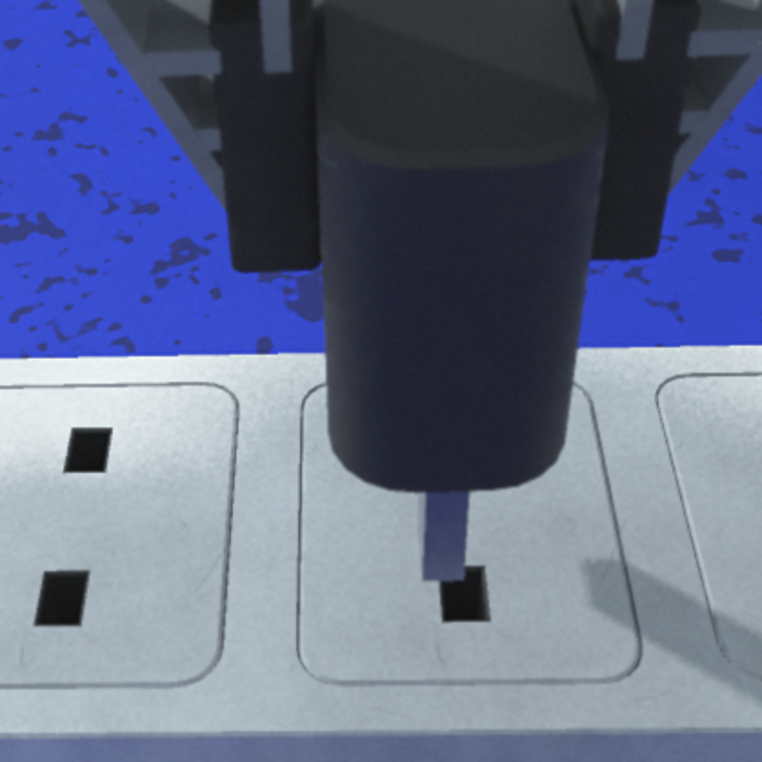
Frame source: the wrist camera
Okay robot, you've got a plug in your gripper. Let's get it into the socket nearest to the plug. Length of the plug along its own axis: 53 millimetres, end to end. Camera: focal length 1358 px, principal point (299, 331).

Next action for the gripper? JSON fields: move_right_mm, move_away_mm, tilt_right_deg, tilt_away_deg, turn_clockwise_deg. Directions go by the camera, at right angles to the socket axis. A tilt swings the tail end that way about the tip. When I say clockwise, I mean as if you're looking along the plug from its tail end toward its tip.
{"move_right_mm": 3.0, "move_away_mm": 6.0, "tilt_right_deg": 0, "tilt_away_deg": 0, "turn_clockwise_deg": 1}

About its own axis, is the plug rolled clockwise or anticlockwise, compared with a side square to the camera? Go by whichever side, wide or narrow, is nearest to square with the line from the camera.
Anticlockwise
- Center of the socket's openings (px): (456, 514)
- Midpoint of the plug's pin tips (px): (431, 474)
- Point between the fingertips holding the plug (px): (439, 234)
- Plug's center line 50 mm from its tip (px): (447, 54)
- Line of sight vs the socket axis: 40°
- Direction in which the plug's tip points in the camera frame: [0.04, 0.74, 0.67]
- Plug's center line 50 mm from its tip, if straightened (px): (447, 54)
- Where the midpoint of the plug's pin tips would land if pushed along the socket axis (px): (428, 554)
